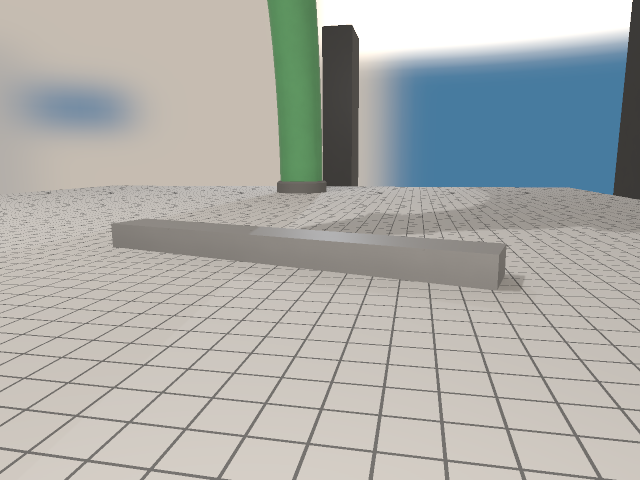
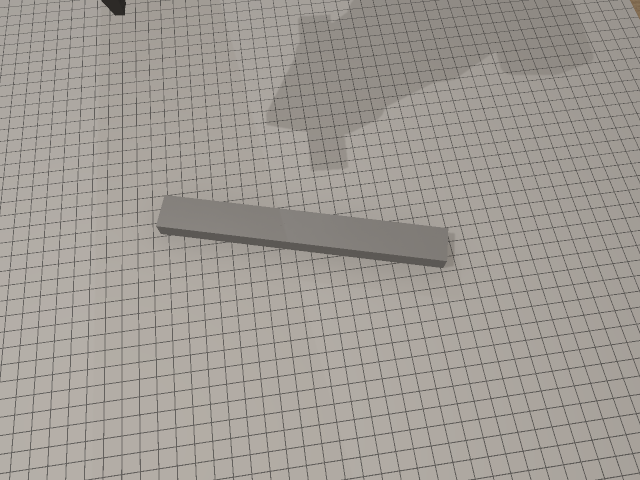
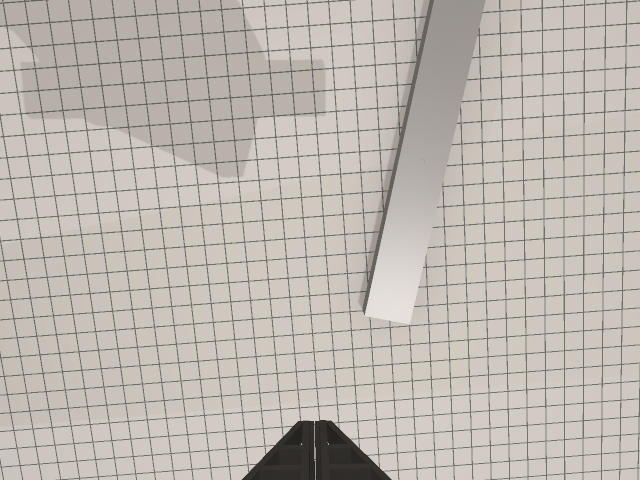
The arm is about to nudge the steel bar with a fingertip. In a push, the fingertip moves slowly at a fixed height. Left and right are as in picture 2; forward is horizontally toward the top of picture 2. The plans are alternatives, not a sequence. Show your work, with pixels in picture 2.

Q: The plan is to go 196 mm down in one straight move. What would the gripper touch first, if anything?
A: Path of the gripper's tip: [120, 9] to [191, 180]
Height above the table: 178 mm to -19 mm
After 178 mm, a finger hits the table at [184, 170].
Answer: The table

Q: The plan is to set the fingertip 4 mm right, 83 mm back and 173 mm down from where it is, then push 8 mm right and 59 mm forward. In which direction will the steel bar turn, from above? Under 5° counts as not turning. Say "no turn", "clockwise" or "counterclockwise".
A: Center of mass: [302, 231]
Path: [180, 255] to [197, 191]
Looking along the push, its line passes 95 mm left of the center of mass.
Pushing on the left turns it clockwise.
Answer: clockwise

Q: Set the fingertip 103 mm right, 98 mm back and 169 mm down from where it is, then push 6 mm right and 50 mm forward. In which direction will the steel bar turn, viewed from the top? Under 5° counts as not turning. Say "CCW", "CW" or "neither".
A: Center of mass: [302, 231]
Path: [302, 271] to [311, 214]
Looking along the push, its line passes 5 mm right of the center of mass.
Pushing on the right turns it counterclockwise.
Answer: CCW
